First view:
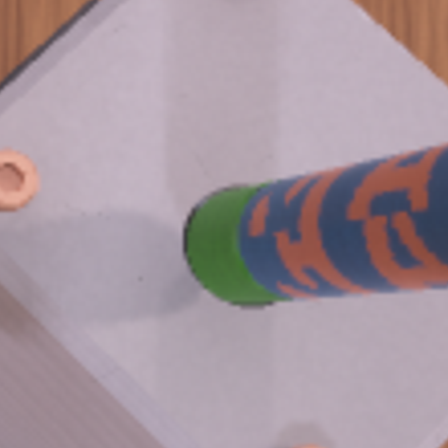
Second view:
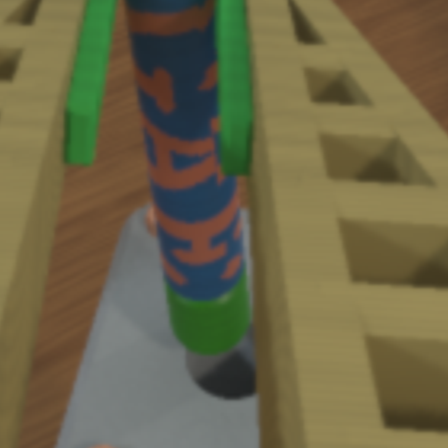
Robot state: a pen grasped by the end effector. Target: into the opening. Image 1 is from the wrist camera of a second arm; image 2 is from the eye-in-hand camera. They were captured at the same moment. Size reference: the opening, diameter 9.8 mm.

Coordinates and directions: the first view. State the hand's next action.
Tilt the pen's tail end 4.7 degrees left and 10.2 degrees up in the image, pivoting on its leading end. Shift the pen 2.2 mm right and 1.0 mm up in the image. Then guide it straight in.
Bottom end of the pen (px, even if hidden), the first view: (235, 247)
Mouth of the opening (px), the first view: (245, 246)
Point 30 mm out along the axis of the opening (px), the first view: (435, 125)
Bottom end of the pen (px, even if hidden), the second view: (210, 319)
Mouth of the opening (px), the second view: (231, 356)
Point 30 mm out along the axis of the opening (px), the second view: (232, 104)
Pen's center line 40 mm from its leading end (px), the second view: (174, 25)
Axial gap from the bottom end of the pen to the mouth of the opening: 3.4 mm
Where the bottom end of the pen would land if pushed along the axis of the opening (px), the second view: (210, 346)
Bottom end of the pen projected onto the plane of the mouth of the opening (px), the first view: (219, 258)
